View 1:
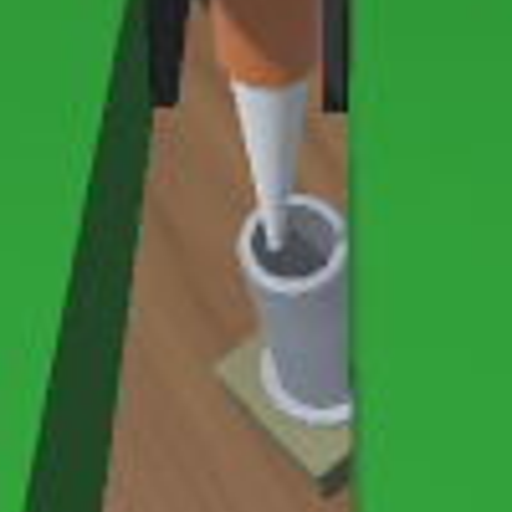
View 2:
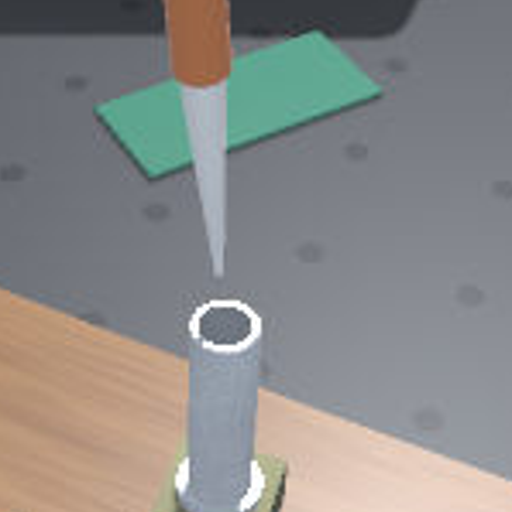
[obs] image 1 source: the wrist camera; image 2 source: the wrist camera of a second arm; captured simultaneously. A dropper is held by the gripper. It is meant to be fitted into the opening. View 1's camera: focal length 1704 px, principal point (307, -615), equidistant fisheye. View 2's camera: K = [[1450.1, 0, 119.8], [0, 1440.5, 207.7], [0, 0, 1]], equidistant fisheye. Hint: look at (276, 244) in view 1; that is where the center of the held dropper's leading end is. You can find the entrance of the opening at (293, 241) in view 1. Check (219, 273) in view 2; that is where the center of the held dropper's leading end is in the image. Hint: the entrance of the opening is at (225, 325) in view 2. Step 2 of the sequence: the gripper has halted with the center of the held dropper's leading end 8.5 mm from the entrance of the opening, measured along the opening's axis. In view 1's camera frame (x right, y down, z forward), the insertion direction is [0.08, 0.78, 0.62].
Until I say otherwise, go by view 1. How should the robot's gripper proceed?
Tilt the dropper's top 4 degrees left, pivoting on its tip. Shift the dropper 0.0019 m right and 0.0036 m to the far side. Then slide it straight in.
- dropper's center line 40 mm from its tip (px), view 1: (269, 68)
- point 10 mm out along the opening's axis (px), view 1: (285, 205)
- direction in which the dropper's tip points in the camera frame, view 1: [0.00, 0.78, 0.63]
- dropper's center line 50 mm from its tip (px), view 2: (199, 36)
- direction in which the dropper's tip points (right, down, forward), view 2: [0.10, 0.70, 0.70]
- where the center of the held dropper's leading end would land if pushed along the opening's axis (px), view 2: (218, 308)
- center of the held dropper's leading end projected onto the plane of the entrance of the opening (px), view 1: (283, 273)
